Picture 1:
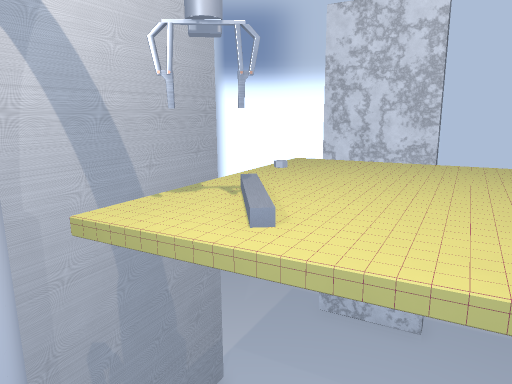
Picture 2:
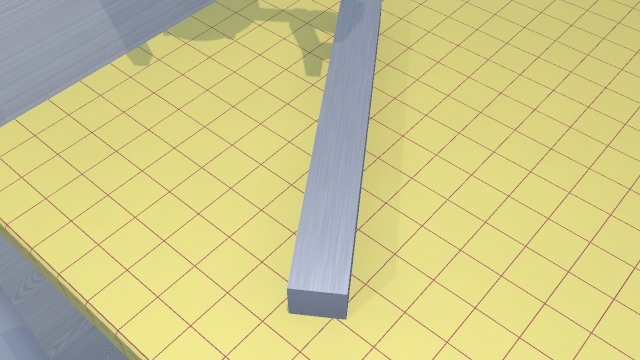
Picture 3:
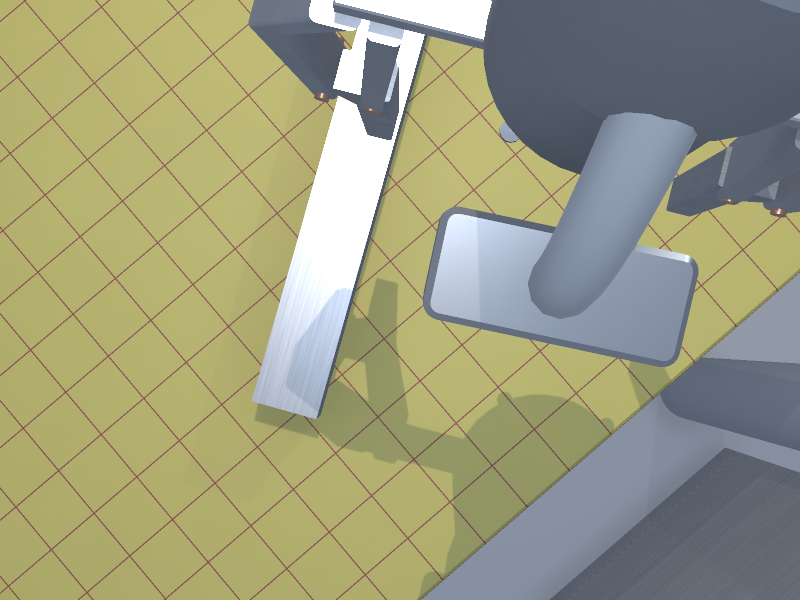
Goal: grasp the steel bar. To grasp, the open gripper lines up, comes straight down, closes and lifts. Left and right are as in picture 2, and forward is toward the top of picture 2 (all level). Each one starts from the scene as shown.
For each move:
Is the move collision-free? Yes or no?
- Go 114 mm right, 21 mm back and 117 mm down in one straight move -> Yes
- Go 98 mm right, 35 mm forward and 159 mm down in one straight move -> No
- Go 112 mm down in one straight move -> Yes
